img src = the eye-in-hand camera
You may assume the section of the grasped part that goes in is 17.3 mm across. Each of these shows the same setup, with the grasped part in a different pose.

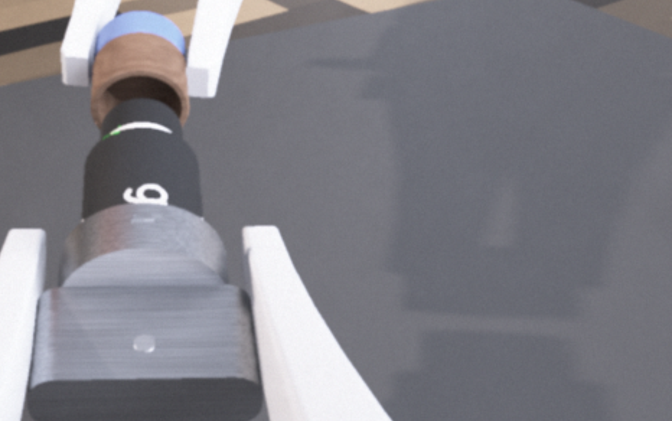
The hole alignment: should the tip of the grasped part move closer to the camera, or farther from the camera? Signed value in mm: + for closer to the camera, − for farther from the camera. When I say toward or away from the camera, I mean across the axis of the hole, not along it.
-0.2
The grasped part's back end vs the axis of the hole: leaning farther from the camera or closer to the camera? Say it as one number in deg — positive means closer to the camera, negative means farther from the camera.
0
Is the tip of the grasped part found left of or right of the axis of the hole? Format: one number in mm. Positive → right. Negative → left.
+0.2

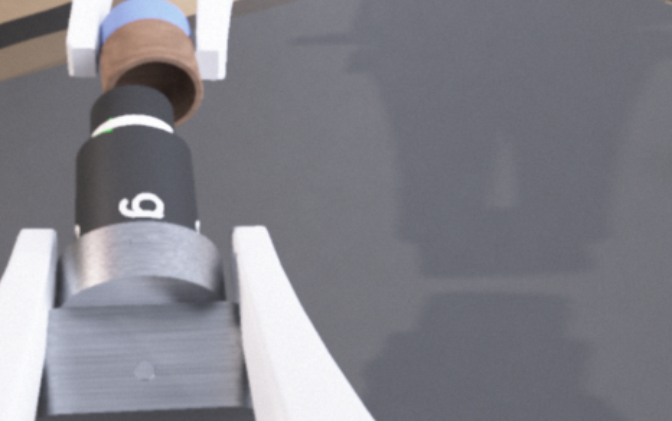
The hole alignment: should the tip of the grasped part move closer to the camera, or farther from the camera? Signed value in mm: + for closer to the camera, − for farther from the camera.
-2.1
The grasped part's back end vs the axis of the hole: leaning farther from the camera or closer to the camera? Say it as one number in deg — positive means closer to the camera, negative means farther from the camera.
-10
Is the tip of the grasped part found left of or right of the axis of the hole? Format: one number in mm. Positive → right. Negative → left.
-5.1

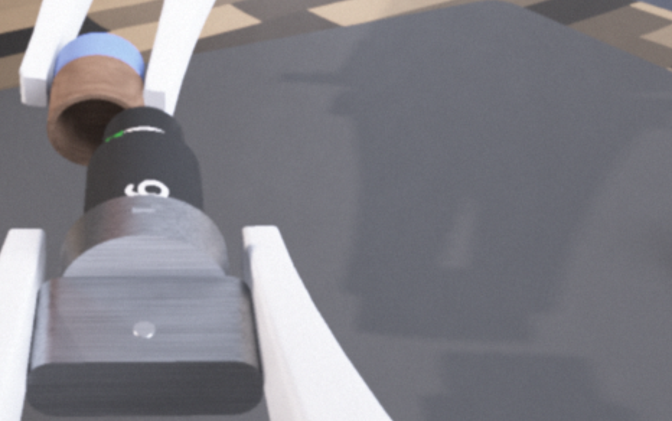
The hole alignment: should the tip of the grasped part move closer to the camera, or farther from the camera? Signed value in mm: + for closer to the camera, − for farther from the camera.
-3.0
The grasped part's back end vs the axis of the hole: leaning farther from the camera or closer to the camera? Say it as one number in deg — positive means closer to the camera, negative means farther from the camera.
+5
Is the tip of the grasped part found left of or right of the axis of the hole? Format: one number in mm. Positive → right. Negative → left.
+10.4

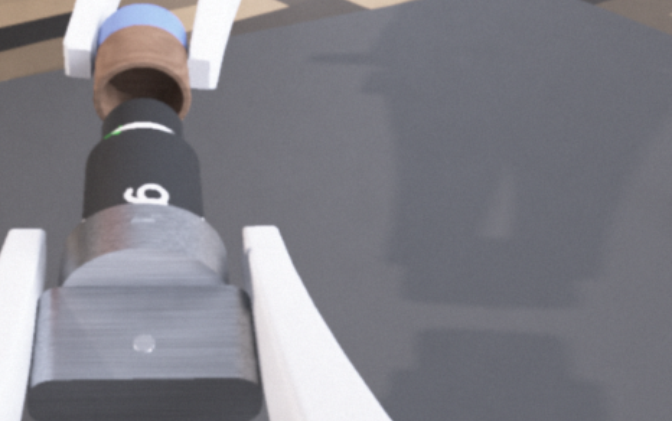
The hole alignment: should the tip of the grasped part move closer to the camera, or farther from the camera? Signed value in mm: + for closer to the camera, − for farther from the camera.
0.0
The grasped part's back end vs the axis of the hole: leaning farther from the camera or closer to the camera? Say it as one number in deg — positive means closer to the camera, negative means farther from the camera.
0
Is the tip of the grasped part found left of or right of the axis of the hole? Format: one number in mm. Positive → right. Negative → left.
0.0

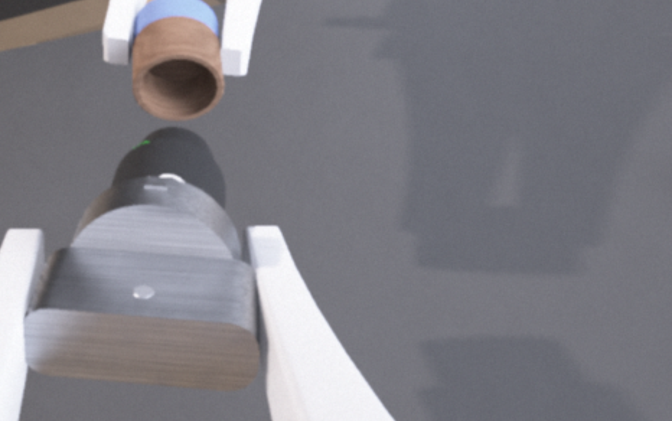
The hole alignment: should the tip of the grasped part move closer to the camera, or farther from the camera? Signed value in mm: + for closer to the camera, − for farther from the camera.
+0.5
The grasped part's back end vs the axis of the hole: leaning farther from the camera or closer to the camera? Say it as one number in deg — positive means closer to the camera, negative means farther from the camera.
+21
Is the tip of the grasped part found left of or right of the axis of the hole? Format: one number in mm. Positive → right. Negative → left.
-1.7
